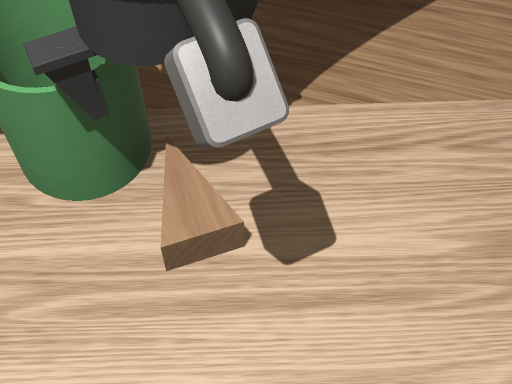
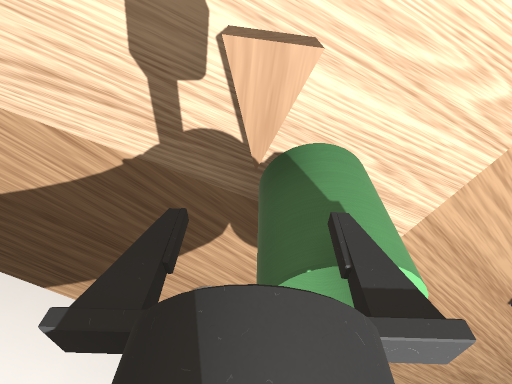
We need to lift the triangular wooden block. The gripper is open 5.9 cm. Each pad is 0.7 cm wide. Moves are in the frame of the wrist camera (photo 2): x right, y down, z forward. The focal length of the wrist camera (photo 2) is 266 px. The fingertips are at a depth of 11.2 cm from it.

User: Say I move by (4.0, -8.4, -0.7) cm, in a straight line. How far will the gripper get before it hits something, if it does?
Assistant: All the way
